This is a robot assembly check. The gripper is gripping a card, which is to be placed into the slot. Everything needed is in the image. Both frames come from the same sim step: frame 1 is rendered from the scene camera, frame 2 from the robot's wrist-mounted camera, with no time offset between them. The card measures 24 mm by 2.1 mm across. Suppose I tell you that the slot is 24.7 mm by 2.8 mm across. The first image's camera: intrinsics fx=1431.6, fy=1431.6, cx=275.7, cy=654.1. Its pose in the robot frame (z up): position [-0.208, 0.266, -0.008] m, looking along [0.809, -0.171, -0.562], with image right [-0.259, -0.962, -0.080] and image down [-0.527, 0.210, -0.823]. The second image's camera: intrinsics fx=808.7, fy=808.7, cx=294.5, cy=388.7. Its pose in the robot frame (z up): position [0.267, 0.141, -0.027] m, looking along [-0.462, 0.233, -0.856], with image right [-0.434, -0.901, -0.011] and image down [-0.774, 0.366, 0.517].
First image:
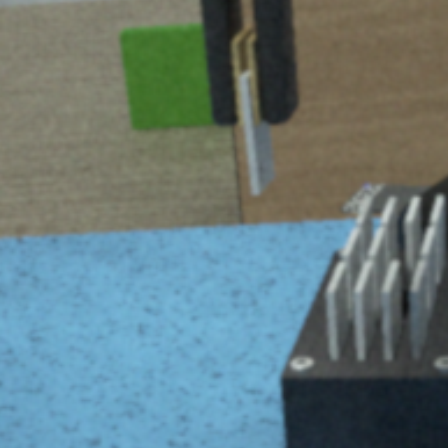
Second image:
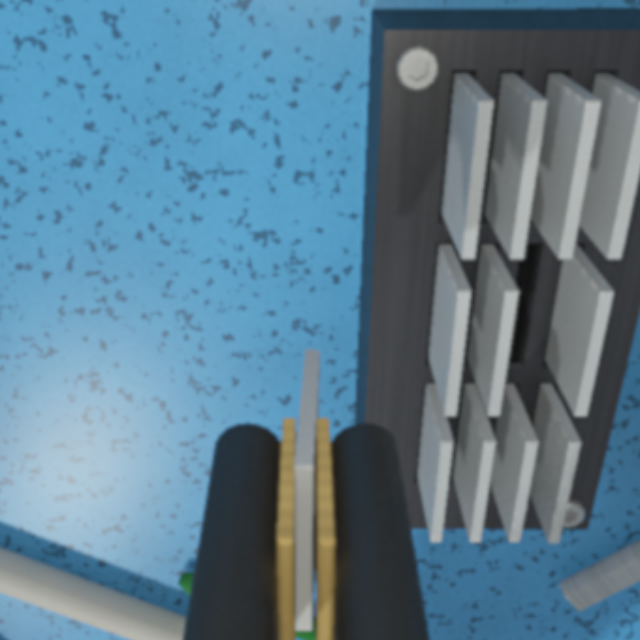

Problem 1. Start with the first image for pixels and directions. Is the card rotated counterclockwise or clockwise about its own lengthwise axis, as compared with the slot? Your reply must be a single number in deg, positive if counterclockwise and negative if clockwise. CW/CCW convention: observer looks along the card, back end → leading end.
0

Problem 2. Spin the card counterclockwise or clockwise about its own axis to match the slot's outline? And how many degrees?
0°

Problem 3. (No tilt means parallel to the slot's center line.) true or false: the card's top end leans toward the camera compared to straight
false

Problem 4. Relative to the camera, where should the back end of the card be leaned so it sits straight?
Toward the camera

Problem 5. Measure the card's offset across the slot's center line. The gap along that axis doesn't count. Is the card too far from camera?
Yes

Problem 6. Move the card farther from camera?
No
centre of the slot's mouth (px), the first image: (404, 303)
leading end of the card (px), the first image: (263, 186)
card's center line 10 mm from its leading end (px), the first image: (260, 150)
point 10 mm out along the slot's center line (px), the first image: (403, 270)
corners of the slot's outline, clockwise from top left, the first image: (404, 288), (413, 288), (404, 318), (395, 318)
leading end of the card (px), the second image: (312, 421)
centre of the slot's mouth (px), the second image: (522, 307)
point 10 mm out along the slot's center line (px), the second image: (535, 332)
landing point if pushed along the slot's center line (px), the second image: (310, 315)
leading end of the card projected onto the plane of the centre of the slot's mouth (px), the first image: (274, 306)

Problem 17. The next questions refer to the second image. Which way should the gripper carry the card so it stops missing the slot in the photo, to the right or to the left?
It should carry it to the right.

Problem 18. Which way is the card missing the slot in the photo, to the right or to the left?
It's missing it to the left.
